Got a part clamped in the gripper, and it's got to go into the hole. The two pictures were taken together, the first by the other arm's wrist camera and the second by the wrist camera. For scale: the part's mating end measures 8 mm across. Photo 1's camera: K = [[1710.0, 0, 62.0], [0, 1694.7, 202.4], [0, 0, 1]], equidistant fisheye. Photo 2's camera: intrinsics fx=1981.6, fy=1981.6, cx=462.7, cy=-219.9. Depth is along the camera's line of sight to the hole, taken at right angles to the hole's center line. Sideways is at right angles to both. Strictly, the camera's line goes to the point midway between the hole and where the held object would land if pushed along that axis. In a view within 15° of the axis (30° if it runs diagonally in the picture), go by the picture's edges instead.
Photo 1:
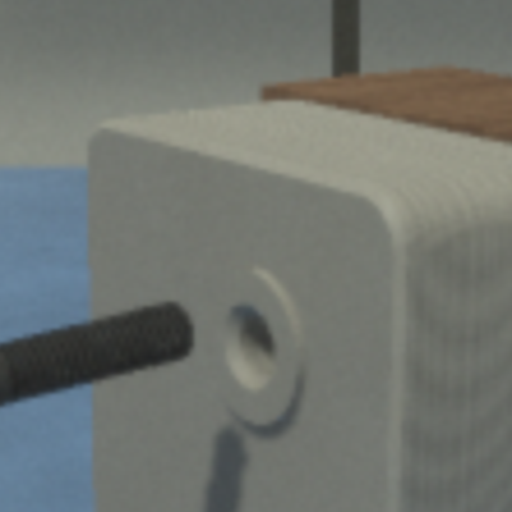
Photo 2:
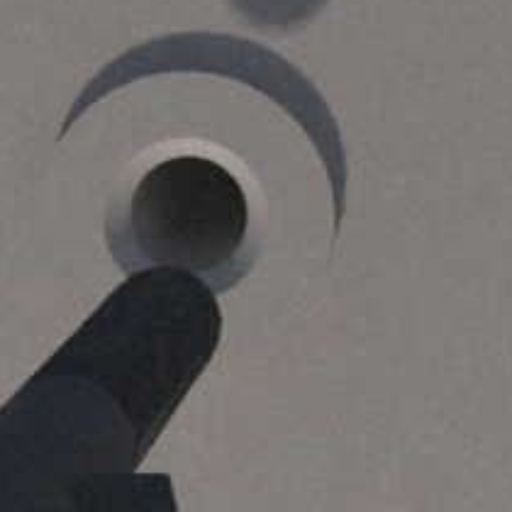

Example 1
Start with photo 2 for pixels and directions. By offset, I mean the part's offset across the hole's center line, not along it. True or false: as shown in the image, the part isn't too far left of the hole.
True
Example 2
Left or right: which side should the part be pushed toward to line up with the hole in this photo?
left
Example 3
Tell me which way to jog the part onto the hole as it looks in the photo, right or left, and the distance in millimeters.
Left, 2.3 millimeters
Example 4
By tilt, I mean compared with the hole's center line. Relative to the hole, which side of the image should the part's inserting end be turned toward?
Left
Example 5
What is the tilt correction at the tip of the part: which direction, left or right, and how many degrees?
Left, 4°
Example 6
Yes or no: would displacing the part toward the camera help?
Yes
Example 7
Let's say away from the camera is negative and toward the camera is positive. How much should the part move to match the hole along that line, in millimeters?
+3.6 mm
